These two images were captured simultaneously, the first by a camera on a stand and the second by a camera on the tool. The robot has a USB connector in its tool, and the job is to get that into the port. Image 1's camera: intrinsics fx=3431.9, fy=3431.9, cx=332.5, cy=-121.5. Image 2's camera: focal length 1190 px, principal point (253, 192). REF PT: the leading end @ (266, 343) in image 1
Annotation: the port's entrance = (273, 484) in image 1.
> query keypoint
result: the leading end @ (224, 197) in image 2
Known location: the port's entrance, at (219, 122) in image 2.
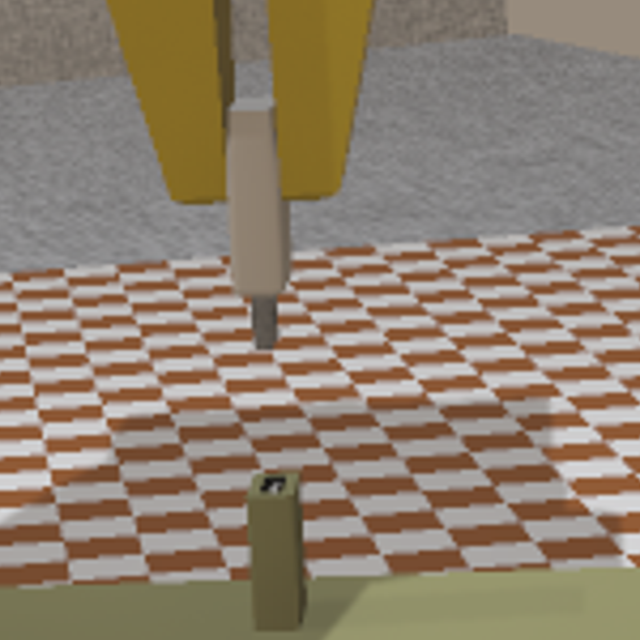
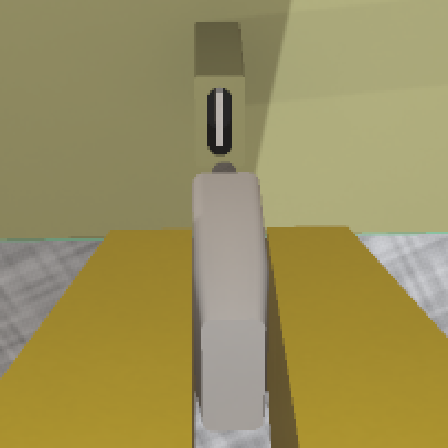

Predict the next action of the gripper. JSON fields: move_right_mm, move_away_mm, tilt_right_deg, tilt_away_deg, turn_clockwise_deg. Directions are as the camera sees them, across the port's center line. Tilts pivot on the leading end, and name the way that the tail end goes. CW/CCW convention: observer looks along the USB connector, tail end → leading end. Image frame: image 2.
{"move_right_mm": -0.1, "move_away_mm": 0.0, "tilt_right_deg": 0, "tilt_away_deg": 0, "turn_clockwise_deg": 0}
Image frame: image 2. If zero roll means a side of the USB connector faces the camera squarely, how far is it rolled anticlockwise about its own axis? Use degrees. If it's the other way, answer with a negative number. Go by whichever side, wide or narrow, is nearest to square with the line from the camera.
-2
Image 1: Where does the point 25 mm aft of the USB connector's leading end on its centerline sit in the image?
(255, 135)
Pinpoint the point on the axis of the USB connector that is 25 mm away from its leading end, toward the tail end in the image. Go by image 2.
(231, 347)
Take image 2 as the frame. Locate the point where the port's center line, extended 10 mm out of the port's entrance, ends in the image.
(221, 164)
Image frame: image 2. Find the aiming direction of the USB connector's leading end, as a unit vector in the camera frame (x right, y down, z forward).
[-0.05, -0.49, 0.87]
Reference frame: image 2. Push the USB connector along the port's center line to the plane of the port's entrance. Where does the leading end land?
(220, 121)
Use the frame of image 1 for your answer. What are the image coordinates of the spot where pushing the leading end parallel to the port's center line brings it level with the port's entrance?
(273, 484)
